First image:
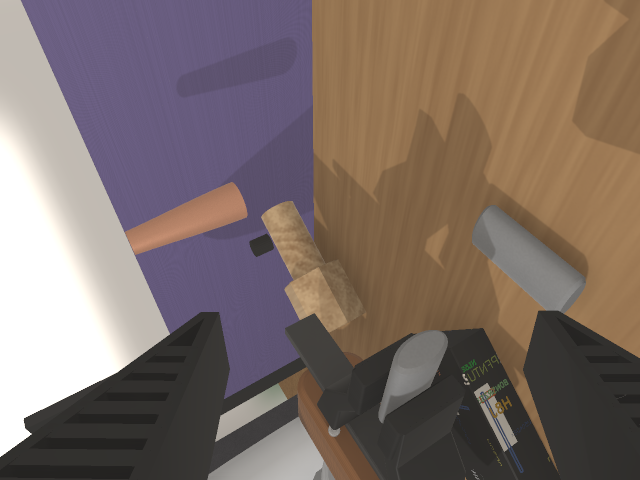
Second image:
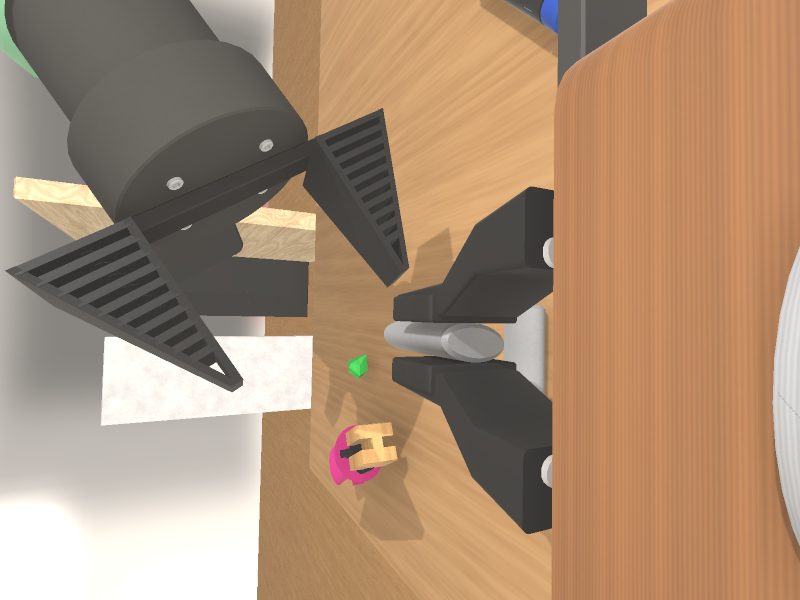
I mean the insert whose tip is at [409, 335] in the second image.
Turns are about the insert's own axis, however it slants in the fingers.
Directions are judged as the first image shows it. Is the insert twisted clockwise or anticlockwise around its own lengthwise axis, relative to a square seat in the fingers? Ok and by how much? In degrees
anticlockwise, 5°
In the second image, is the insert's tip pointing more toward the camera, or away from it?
away
